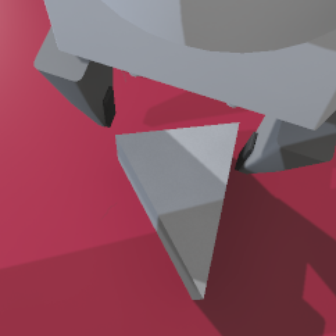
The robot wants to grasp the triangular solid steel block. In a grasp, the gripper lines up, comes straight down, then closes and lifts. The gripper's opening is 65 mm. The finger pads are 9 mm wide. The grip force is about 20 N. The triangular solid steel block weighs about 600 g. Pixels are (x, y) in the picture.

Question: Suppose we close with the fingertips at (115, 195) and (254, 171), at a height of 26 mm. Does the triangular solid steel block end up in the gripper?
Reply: Yes
